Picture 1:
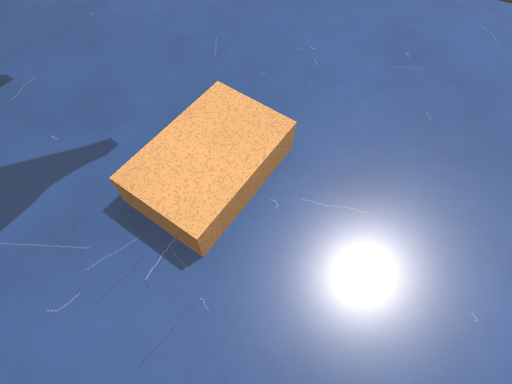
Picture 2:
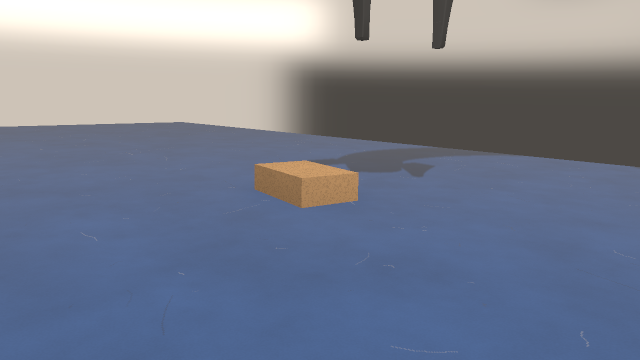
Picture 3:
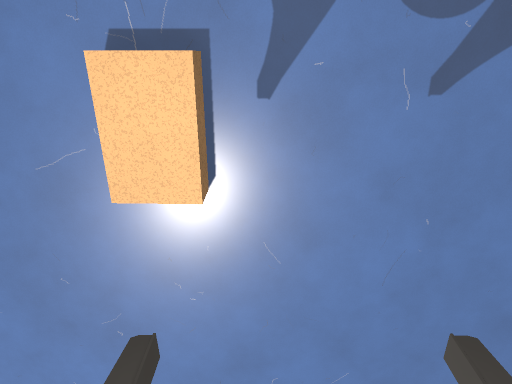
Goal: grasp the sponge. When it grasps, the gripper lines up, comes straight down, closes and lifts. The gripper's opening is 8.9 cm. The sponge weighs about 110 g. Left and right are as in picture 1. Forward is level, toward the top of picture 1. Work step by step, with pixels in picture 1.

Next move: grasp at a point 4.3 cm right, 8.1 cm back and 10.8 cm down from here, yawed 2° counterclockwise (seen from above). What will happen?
Open fingertips: (141, 111) and (279, 181)
Their height above the table: 3.2 cm
Way in: clear.
Between the pads: nothing. They close 0.7 cm short of it.
Answer: The fingers miss it, and close on air.
